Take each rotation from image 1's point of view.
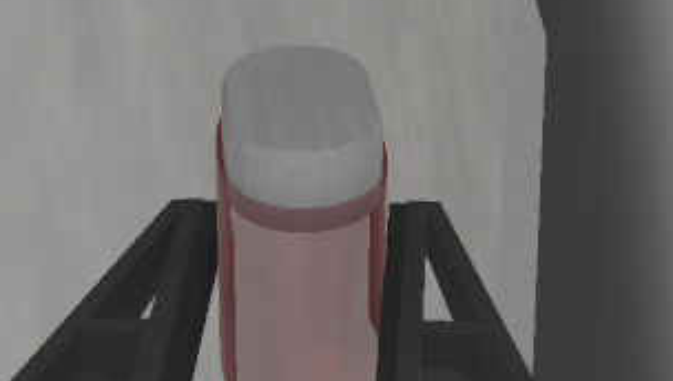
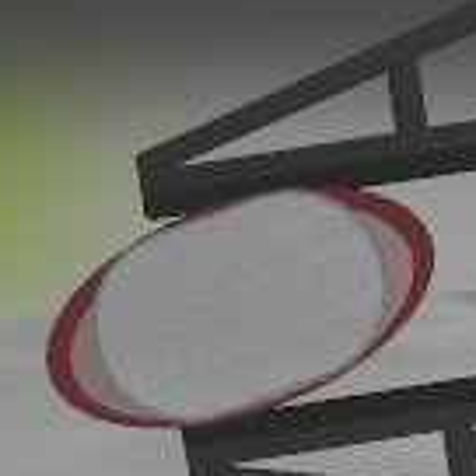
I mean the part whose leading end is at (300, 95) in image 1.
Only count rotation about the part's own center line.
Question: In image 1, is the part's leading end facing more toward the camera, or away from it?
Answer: Toward
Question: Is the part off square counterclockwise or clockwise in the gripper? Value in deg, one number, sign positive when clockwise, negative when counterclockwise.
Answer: -11
